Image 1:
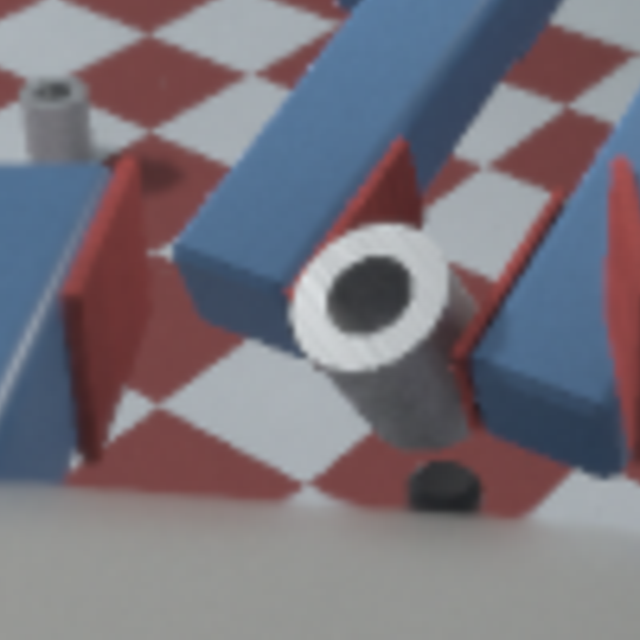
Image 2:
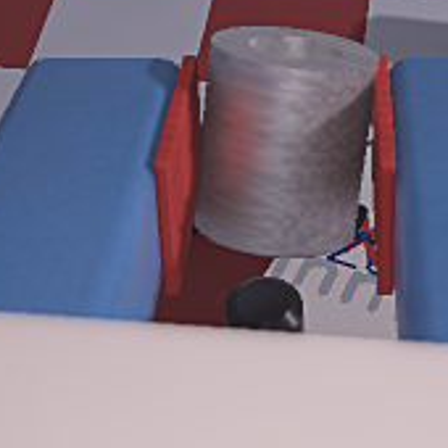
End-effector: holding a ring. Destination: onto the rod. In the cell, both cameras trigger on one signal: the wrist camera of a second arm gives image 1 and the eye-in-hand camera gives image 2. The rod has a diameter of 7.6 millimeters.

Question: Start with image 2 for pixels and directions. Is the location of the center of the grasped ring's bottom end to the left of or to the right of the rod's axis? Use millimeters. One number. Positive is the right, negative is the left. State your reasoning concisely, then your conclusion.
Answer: Leading end at [273, 226], rod at [263, 300]
Gap along the axis ≈ 11.2 mm
Pushed straight on, it lands at [278, 301]
Its miss has a component of 14.4 px to the right
Scale that way ≈ 10.47 px/mm
Offset = 14.4 / 10.47 = 1.4 mm
Final answer: 1.4
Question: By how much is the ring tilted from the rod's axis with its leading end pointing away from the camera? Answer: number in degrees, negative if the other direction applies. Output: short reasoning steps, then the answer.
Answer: If it were straight, the ring would be seen about 40° from end-on
It's seen about 68° from end-on
Its top leans 68 - 40 = 28° further from the camera, so its leading end points nearer to the camera
Final answer: -28
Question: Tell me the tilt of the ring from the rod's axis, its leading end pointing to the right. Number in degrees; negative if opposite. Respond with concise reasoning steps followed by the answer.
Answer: Leading end at [273, 226]
10 mm back along its center line: [286, 120]
If it were straight, that would be at [268, 150]
The difference has a component of 20.5 px to the right
At about 11.72 px/mm, that's 20.5 / 11.72 = 1.7 mm
Its top leans asin(1.7 / 10) = 10° that way, so its leading end points to the left
Final answer: -10
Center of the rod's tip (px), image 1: [444, 478]
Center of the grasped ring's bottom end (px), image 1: [434, 383]
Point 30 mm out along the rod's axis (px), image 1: [452, 221]
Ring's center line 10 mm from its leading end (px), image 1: [396, 332]
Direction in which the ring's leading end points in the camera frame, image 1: [0.33, 0.52, 0.79]
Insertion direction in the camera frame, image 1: [-0.02, 0.82, 0.57]
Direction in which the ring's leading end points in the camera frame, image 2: [-0.13, 0.95, 0.29]
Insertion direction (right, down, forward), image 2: [0.00, 0.69, 0.72]
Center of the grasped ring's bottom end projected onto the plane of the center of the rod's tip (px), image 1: [432, 472]
